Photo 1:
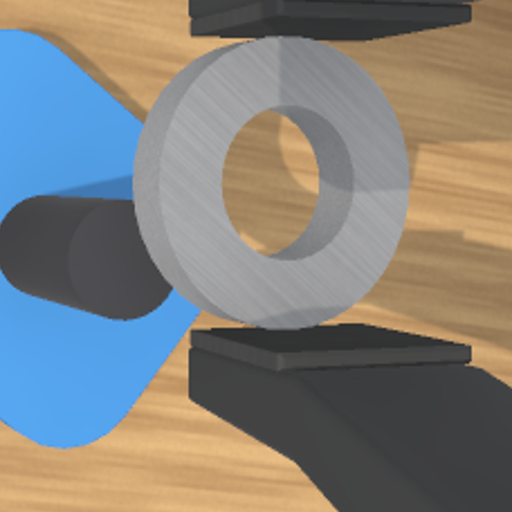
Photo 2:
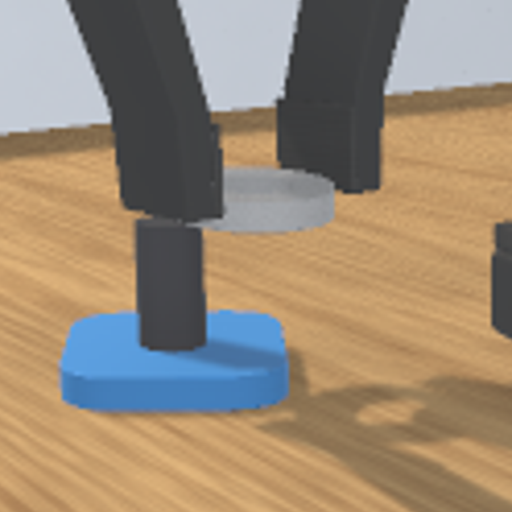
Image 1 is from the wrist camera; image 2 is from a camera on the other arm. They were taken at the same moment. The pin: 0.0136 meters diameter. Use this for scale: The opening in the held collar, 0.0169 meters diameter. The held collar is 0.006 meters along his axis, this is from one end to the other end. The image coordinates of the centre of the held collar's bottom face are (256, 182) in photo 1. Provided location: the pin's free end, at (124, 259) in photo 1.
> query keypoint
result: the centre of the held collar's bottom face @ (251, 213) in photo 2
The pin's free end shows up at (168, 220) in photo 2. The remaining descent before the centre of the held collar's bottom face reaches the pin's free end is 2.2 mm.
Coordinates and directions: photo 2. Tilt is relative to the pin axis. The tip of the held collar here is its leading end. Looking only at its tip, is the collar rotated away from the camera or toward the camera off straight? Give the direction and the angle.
Away from the camera, 3°

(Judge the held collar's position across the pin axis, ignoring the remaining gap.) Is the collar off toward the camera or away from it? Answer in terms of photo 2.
toward

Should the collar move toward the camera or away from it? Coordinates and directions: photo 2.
away

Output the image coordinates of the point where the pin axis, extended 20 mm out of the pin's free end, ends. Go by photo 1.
(218, 275)

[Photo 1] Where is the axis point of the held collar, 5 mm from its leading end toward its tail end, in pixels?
(284, 182)

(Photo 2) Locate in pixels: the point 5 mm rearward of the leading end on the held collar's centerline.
(251, 188)

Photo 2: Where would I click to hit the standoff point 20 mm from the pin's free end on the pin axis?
(164, 120)

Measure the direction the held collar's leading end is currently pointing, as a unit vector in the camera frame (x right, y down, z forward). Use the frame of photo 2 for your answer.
[0.01, 1.00, 0.10]

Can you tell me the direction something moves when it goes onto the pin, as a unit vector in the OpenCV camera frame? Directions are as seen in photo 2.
[0.04, 1.00, 0.05]

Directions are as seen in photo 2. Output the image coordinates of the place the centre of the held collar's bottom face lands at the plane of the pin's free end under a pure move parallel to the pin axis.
(251, 225)

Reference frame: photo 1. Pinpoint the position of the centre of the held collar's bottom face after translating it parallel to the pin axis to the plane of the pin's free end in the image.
(245, 182)
